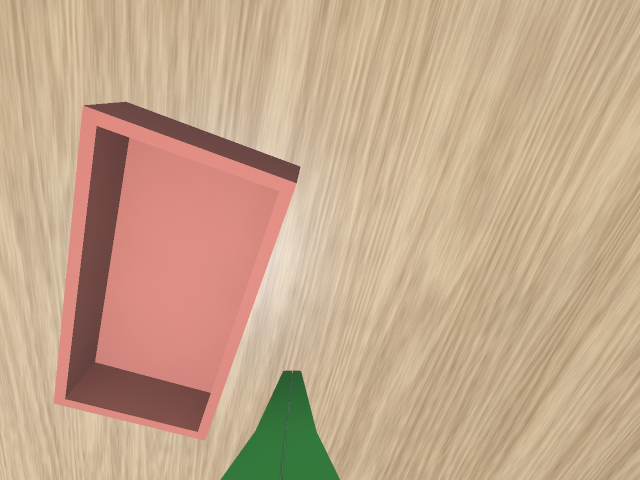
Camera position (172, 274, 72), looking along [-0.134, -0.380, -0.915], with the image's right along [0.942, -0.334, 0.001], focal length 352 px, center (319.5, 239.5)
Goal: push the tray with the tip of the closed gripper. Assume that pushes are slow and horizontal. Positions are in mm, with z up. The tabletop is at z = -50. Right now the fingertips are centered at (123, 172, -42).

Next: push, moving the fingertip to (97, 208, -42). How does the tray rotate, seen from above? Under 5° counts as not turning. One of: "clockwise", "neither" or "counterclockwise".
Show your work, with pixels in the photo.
The push goes from (292, 373) to (198, 325).
In the photo, it goes mostly left.
The center of mass is at (173, 286).
The push's line passes below the center of mass.
Pushing left, below the center of mass, turns it clockwise.
Answer: clockwise

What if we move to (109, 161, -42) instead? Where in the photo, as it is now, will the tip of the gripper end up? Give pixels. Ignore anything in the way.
(270, 398)

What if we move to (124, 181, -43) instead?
(287, 356)

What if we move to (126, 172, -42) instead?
(300, 371)
